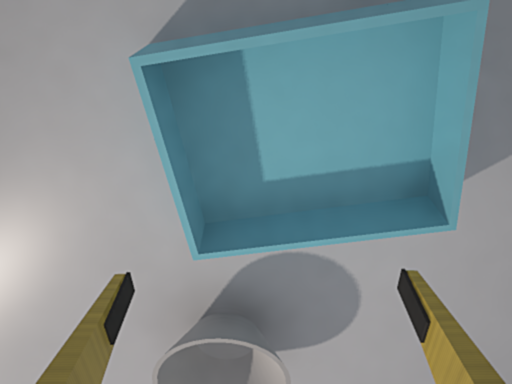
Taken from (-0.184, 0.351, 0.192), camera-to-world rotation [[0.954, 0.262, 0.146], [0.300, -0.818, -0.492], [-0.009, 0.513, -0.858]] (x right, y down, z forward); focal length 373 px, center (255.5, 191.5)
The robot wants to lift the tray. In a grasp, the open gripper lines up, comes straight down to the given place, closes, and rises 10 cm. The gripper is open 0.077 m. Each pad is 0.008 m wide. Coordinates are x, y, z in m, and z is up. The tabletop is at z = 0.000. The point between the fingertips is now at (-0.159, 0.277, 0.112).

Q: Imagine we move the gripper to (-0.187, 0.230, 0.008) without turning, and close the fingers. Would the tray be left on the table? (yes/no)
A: no
